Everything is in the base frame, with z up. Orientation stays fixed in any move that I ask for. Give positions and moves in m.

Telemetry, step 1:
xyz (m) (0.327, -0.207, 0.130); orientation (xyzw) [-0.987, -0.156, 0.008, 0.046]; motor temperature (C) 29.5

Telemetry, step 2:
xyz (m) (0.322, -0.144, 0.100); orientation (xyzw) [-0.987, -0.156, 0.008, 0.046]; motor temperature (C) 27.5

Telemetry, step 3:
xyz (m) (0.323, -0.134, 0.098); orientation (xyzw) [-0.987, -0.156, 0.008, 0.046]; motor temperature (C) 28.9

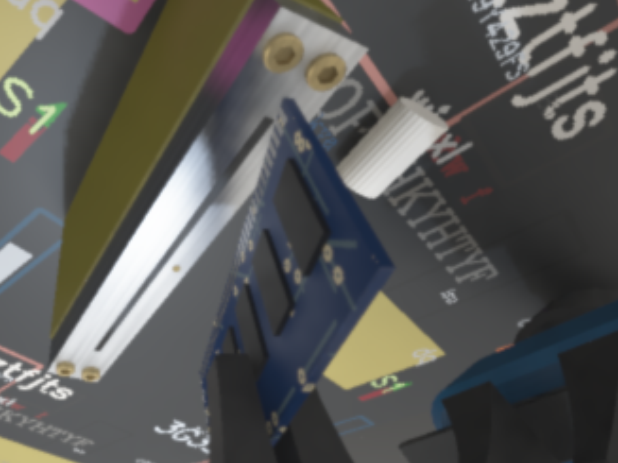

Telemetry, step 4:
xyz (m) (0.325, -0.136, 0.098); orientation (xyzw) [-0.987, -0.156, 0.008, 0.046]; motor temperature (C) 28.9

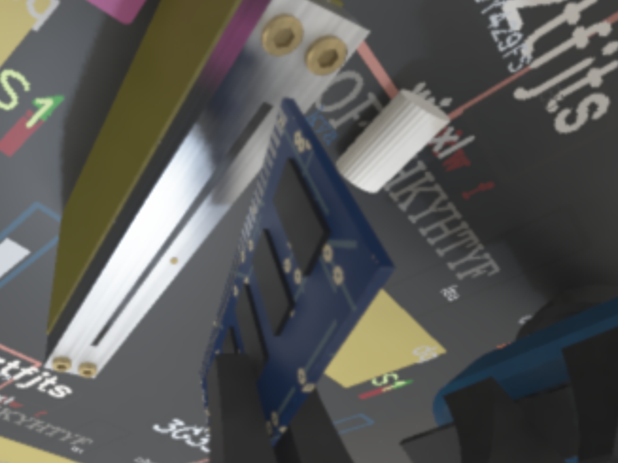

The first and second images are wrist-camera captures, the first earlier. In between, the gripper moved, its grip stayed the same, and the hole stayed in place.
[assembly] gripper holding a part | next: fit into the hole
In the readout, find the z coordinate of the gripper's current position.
0.098
